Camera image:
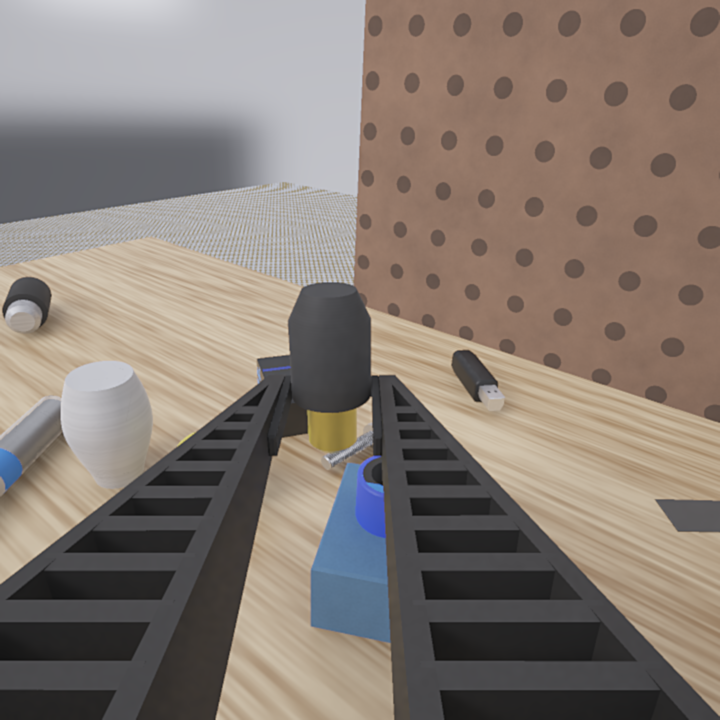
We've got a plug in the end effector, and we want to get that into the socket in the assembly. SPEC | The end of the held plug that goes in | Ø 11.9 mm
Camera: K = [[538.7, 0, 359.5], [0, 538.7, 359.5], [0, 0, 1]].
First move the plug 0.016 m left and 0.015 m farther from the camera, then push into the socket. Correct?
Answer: Not yet. That move goes the wrong way. Swing the plug's top 3° right and 4° closer to the camera, pivoting on its bottom. Move the plug 0.016 m right and 0.015 m farther from the camera. Then push it straight in.
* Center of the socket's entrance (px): (392, 474)
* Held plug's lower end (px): (333, 444)
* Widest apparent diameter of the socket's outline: 42 px
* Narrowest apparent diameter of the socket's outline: 27 px
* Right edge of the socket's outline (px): (412, 475)
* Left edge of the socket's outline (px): (371, 473)
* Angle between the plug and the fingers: 90°
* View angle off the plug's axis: 57°
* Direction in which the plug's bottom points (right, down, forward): [0.00, 0.92, 0.40]
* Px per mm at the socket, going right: 3.5
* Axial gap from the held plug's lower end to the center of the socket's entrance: 0.021 m
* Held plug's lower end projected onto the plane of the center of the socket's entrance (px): (331, 507)
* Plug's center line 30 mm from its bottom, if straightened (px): (336, 334)
